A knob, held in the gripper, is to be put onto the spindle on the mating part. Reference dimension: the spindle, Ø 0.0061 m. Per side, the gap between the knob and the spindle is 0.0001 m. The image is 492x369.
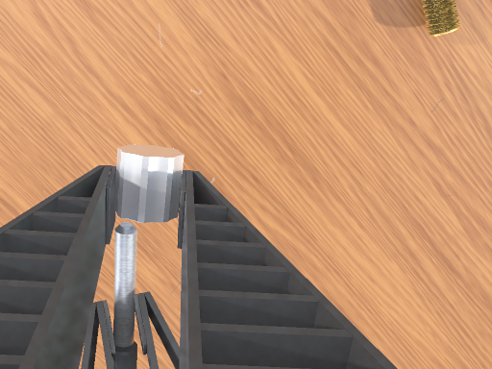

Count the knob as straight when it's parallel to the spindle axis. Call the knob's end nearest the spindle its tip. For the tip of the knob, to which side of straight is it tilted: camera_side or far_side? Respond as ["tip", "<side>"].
["tip", "camera_side"]
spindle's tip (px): (126, 224)
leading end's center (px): (145, 213)
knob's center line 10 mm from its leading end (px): (148, 177)
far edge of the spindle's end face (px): (126, 222)
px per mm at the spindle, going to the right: 3.7
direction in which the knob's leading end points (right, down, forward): [-0.10, 0.95, 0.28]
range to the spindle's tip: 16.3 cm
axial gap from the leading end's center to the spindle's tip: 3.0 mm
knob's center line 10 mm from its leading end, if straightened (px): (147, 179)
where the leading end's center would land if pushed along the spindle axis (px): (145, 223)
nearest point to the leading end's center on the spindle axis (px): (126, 214)
